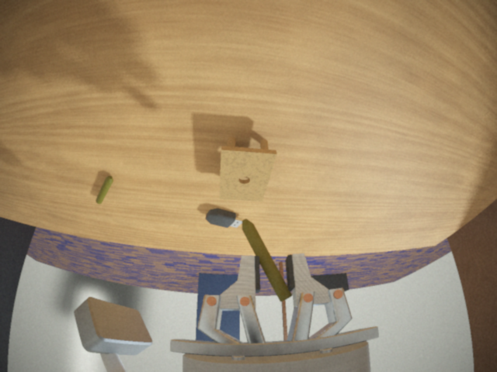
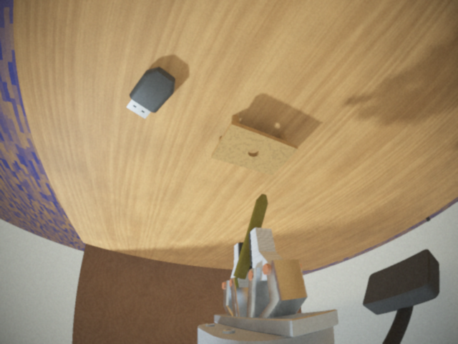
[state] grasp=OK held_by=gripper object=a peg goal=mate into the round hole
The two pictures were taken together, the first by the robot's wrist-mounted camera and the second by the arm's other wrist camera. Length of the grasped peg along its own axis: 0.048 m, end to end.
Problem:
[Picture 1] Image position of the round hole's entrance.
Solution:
(244, 180)
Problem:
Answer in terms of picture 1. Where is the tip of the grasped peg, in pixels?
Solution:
(244, 220)
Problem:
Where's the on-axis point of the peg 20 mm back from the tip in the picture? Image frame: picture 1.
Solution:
(261, 252)
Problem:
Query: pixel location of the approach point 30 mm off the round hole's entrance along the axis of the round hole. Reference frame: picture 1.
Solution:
(244, 221)
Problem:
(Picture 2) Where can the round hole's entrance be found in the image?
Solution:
(253, 152)
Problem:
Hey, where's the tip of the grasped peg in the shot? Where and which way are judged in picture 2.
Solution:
(264, 194)
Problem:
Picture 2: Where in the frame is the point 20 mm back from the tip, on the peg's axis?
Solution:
(254, 229)
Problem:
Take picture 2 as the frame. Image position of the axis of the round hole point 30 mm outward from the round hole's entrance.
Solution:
(258, 192)
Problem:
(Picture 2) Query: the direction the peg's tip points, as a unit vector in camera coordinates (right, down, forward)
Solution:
[0.29, -0.92, 0.25]
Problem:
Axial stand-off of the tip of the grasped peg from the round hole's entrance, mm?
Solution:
31 mm
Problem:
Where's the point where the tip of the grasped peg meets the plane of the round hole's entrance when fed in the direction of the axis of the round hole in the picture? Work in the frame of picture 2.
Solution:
(258, 153)
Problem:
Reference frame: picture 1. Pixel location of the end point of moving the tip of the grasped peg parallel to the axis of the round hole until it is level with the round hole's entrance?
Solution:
(244, 176)
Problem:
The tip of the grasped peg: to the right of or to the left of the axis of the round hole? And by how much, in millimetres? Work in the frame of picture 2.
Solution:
3 mm right
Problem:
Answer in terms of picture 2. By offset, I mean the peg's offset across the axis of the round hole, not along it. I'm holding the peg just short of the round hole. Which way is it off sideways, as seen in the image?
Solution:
Right.
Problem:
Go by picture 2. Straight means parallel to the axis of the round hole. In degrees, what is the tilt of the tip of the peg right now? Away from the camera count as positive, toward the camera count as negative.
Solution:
-18°
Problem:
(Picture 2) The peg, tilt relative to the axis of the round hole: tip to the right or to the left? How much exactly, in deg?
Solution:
22 deg right
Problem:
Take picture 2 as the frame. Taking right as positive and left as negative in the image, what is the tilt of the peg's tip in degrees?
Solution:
22°
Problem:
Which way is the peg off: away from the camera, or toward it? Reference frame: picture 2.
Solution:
away
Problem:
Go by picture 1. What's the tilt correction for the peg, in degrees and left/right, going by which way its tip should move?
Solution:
26° right
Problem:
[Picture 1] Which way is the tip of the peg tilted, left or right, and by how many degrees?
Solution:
Left, 26 degrees
